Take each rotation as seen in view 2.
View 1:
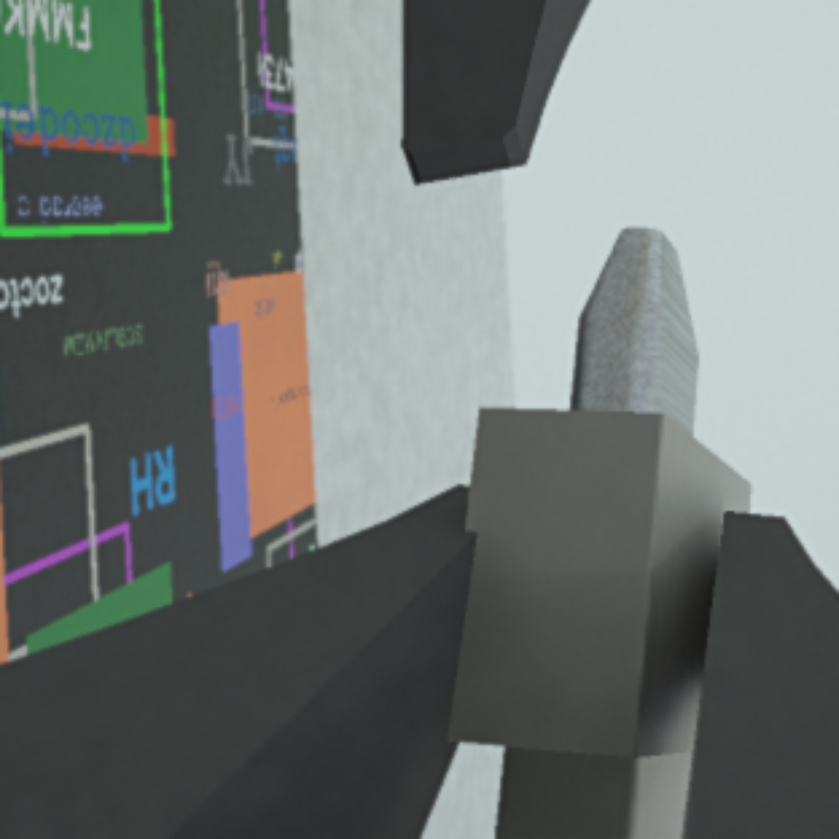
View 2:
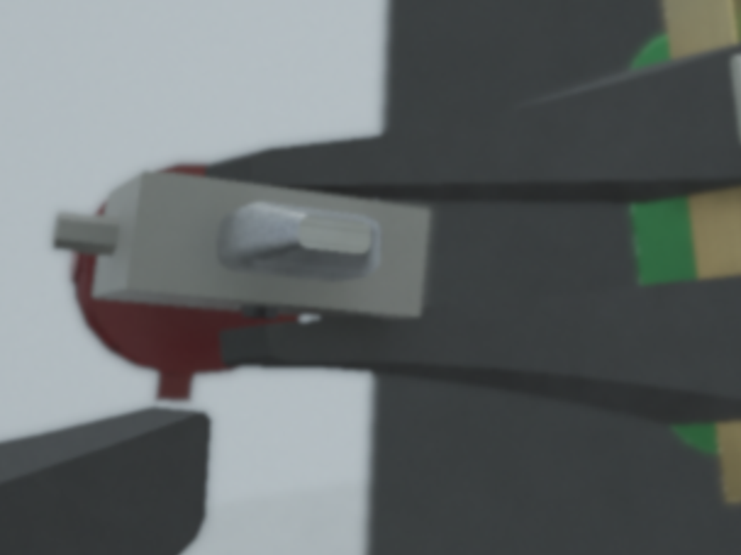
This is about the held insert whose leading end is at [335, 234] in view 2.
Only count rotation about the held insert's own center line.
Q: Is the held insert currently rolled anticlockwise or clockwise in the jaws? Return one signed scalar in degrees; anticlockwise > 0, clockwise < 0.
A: -11
